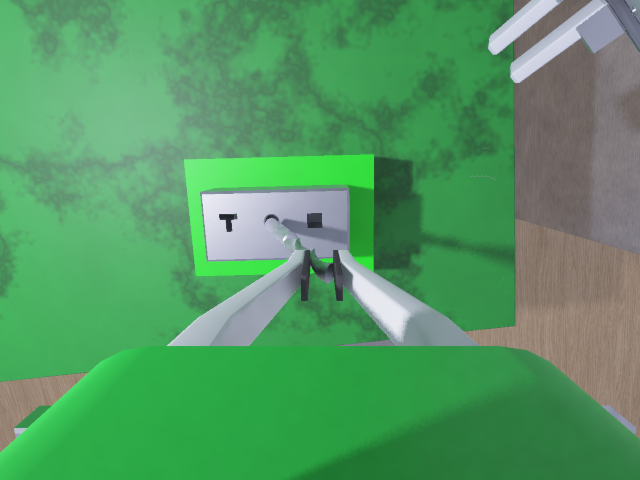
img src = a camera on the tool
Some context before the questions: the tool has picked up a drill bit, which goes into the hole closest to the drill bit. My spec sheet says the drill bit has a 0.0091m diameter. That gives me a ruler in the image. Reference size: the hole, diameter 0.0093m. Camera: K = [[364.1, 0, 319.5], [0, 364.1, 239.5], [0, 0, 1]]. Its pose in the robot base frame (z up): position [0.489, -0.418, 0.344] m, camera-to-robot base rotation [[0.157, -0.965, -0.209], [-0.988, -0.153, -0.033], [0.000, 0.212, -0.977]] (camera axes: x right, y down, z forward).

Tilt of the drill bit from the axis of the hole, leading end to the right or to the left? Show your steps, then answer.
Leading end at x=271, y=224
50 mm back along its center line: x=293, y=243
If it were straight, that would be at x=259, y=240
The difference has a component of 33.7 px to the right
At about 1.83 px/mm, that's 33.7 / 1.83 = 18.4 mm
Its tail end leans asin(18.4 / 50) = 22° that way, so its leading end points to the left
Final answer: Left
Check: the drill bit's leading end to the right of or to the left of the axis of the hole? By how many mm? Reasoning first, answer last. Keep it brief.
Leading end at x=271, y=224, hole at x=271, y=221
Gap along the axis ≈ 10.0 mm
Pushed straight in, it lands at x=273, y=222
Its miss has a component of 1.5 px to the right
Scale that way ≈ 1.43 px/mm
Offset = 1.5 / 1.43 = 1.0 mm
Final answer: Right, 1.0 mm
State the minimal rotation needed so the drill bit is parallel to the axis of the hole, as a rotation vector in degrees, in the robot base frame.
[-22, -1, 0]
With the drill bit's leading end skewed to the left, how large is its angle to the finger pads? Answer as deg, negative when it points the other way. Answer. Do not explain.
22
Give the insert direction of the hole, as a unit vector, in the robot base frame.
[0.00, 0.00, -1.00]
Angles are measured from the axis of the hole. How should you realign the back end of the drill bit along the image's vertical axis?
Tilt it up
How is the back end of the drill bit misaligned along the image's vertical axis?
Tilted down
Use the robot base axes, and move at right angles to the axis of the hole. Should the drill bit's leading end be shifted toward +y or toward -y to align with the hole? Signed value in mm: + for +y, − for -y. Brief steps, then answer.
Move to the right ≈ -1.0 mm, along [0.16, -0.99, 0.00]
Move toward the bottom of the picture ≈ -0.3 mm, along [-0.99, -0.16, 0.00]
y: -1.0 × -0.99 + -0.3 × -0.16 = 1.0 mm
Final answer: 1.0
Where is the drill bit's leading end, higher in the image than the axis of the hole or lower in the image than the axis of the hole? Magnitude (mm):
Lower, 0.3 mm
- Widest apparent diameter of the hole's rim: 13 px
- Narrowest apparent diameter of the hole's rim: 13 px
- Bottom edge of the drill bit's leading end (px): x=271, y=229
